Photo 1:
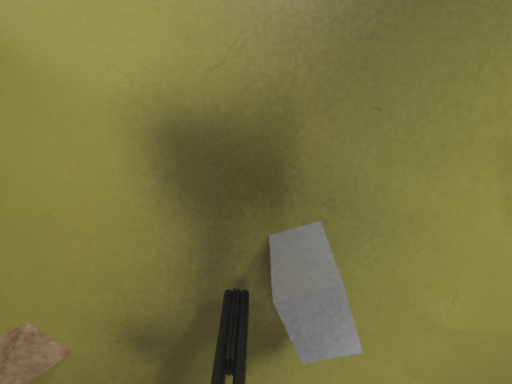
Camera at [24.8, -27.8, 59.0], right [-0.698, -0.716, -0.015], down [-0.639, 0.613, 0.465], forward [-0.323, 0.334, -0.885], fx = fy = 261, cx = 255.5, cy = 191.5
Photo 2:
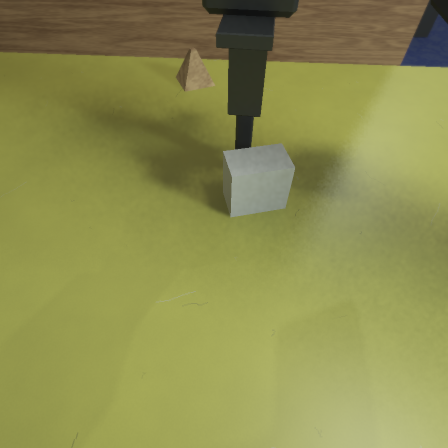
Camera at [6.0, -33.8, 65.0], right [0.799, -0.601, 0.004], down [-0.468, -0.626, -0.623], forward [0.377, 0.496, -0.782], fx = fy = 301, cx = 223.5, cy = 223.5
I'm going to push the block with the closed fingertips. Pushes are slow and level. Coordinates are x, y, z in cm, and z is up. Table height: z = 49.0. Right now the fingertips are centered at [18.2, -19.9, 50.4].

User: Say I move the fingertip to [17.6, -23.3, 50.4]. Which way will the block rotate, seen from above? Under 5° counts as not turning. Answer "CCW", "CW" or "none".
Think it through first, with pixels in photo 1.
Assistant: The push goes from [237, 296] to [299, 268].
In photo 1, it goes mostly right.
The center of mass is at [311, 288]. Projected to the push's height, it's at [309, 279].
The push's line passes above the center of mass.
Pushing right, above the center of mass, turns it clockwise.
Answer: CW

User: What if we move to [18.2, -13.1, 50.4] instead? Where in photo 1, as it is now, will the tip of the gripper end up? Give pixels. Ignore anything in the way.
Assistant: [153, 354]
